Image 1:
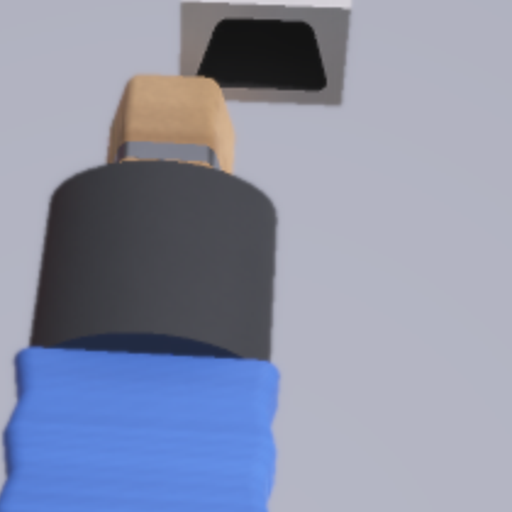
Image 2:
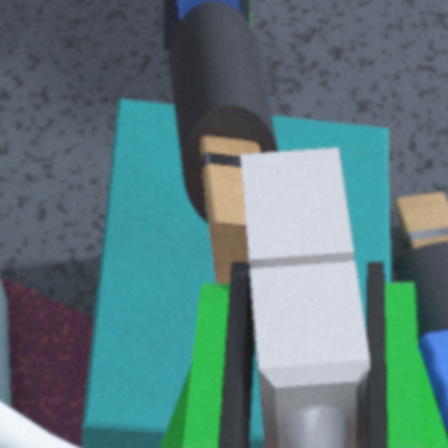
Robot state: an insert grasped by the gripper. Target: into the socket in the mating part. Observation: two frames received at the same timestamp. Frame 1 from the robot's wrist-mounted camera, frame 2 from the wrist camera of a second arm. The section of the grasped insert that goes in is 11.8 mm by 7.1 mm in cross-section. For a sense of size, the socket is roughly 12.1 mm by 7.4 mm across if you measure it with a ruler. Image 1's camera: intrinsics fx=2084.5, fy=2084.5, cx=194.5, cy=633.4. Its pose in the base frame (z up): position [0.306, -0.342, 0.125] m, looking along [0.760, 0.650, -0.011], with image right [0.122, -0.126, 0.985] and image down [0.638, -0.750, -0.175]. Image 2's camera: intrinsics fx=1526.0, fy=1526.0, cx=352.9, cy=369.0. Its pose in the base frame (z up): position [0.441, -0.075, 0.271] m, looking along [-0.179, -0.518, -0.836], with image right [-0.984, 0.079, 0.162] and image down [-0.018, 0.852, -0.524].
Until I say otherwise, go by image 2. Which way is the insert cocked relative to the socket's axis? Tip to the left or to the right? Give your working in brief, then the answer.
Tip at [244, 255]
30 mm back along its center line: [219, 94]
If it were straight, that would be at [231, 89]
The difference has a component of 12.0 px to the left
At about 7.83 px/mm, that's 12.0 / 7.83 = 1.5 mm
Its rear end leans asin(1.5 / 30) = 3° that way, so its tip points to the right
Answer: Right
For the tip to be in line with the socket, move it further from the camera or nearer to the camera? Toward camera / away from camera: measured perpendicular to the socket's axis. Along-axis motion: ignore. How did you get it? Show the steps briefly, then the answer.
Image 2: tip at [244, 255], socket at [291, 203]
Image 1: tip at [173, 105], socket at [263, 54]
Let g be the gap along the axis, d the offset away from image 2's camera, and s the offset to the right in image 2
s ≈ -5.9 mm
In image 2 it looks -5.4 mm out along the axis: 0.69 g - 0.73 d - 0.02 s = -5.4
In image 1 it looks -8.2 mm across the axis (right is positive): -1.0 d + 0.06 s = -8.2
Solving: g = 0.3 mm, d = 7.8 mm
Answer: Nearer
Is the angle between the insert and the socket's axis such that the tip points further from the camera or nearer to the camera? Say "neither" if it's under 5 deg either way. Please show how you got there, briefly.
Tip at [244, 255]
30 mm back along its center line: [219, 94]
If it were straight, that would be at [231, 89]
The difference has a component of 3.3 px further from the camera
At about 6.18 px/mm, that's 3.3 / 6.18 = 0.5 mm
Its rear end leans asin(0.5 / 30) = 1° that way, so its tip points nearer to the camera
Answer: neither
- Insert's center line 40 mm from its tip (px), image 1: [143, 421]
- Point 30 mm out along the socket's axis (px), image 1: [257, 270]
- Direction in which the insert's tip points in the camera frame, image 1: [0.06, -0.80, 0.60]
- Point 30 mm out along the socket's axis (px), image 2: [273, 37]
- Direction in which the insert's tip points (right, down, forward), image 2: [0.15, 0.74, -0.66]
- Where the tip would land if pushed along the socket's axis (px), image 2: [245, 258]
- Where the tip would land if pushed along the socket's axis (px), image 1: [173, 102]
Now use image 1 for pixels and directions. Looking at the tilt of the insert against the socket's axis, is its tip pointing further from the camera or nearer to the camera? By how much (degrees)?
Nearer, 3 deg
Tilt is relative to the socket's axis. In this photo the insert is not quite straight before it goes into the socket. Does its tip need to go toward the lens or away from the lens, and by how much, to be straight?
Away from the lens, 3°
